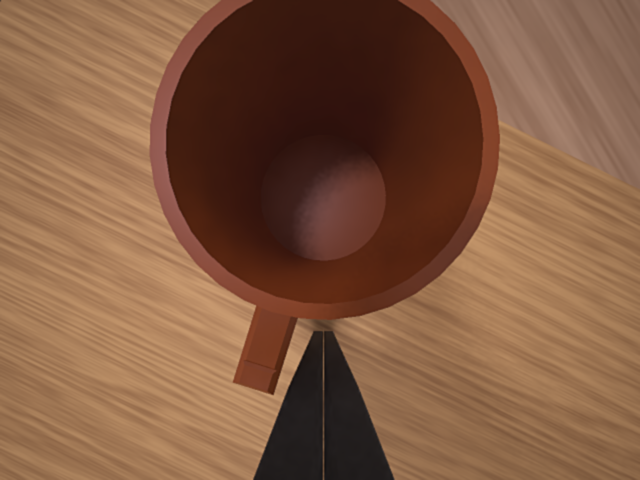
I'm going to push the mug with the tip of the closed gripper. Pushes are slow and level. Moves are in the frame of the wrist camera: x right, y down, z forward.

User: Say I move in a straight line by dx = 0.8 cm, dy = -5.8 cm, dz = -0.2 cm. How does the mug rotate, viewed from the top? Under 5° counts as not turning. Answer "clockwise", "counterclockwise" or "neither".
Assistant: counterclockwise

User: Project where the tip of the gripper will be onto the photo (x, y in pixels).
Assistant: (337, 230)

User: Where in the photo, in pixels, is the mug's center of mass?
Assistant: (318, 201)

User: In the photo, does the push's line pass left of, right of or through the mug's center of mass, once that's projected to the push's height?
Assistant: Right of it

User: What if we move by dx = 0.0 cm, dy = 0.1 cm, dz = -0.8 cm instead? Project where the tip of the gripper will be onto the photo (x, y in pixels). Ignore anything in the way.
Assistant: (323, 344)
